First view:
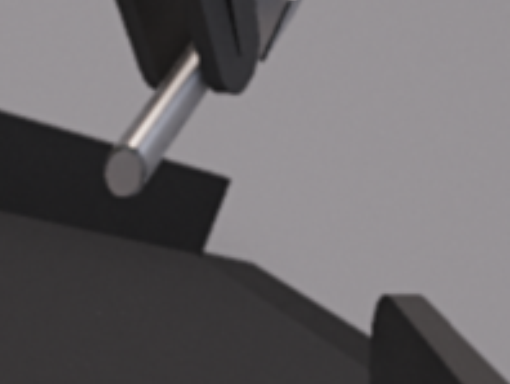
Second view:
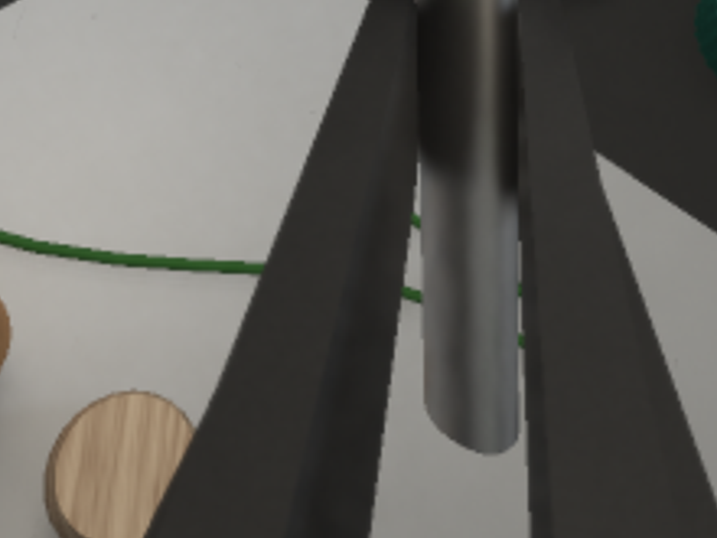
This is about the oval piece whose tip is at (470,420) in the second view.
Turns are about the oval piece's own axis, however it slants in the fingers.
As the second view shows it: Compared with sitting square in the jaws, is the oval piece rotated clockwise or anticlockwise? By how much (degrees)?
anticlockwise, 32°
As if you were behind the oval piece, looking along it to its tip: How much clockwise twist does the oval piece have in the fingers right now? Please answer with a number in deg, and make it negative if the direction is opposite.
-32
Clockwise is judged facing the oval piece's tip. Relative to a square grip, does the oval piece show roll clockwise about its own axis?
yes
